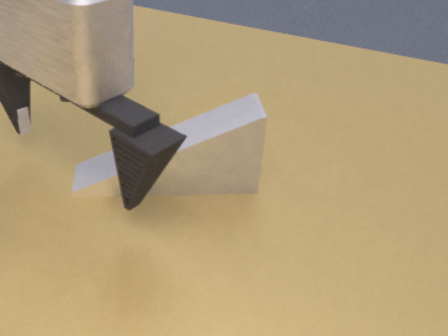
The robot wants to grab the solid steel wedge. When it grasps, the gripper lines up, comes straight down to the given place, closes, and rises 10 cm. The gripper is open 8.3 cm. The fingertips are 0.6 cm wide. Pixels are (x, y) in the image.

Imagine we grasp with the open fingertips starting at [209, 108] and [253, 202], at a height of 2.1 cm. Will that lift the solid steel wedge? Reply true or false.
true
